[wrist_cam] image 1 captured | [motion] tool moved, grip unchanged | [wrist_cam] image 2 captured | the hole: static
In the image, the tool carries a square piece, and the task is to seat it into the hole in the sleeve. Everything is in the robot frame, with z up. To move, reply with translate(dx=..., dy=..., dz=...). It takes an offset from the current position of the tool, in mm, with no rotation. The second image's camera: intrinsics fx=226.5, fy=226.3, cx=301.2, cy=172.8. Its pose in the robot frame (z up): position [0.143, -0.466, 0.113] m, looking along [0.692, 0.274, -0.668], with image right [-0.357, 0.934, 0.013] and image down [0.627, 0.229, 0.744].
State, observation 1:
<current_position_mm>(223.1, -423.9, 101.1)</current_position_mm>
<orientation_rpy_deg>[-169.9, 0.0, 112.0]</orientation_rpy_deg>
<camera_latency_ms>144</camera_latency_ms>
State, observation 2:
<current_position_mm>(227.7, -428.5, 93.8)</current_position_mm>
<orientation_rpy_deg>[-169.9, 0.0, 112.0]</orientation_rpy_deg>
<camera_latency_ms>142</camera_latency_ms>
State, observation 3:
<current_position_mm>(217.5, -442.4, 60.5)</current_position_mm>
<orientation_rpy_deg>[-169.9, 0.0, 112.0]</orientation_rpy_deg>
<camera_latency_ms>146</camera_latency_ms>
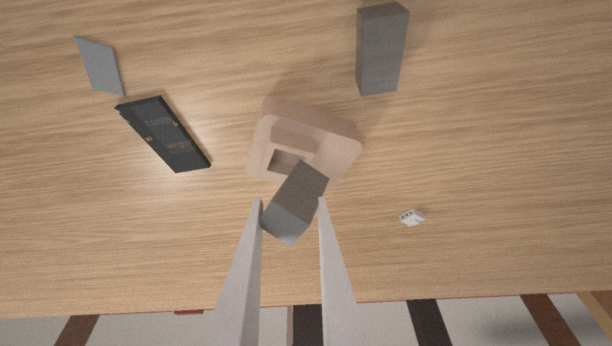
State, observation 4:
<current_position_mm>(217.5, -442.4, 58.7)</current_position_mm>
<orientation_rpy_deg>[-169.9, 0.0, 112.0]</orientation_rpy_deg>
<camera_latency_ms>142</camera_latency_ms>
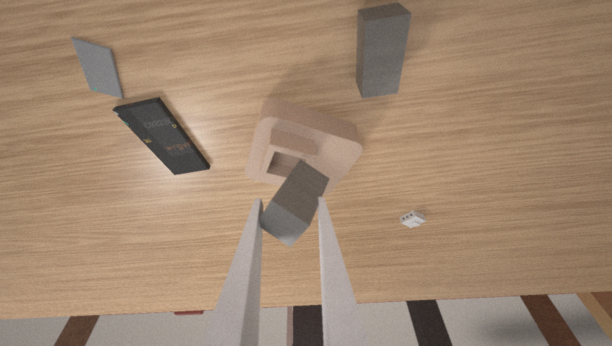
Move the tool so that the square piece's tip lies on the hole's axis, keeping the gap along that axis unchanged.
translate(dx=6.0, dy=-9.1, dz=0.0)
